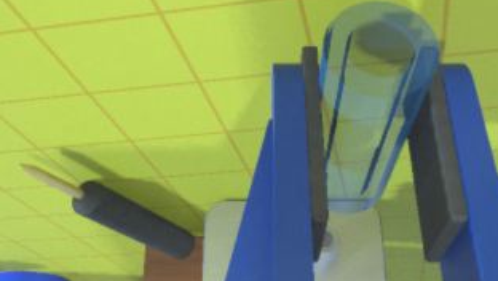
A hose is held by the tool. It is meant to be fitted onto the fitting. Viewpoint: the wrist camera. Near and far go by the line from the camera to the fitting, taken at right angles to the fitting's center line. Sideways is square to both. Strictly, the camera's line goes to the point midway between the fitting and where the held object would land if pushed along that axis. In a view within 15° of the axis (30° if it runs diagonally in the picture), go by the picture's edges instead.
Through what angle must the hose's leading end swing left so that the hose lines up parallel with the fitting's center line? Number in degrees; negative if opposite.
+1

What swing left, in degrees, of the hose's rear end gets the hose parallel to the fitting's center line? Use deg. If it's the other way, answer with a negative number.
-1

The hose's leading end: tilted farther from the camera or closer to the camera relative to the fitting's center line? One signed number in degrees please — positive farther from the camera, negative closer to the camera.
-1

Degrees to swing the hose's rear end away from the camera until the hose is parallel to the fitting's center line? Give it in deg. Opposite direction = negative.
-1

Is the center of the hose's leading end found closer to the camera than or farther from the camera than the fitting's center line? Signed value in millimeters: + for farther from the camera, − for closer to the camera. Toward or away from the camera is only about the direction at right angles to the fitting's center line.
+1.7

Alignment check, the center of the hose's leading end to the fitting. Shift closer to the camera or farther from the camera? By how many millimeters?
1.7 mm closer

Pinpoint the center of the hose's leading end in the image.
(346, 176)

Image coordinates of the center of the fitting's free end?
(324, 238)

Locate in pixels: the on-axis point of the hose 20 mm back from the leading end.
(361, 118)

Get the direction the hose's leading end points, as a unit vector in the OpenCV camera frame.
[0.02, 0.45, 0.89]

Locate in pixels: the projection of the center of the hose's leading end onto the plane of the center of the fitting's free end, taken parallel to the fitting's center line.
(327, 231)
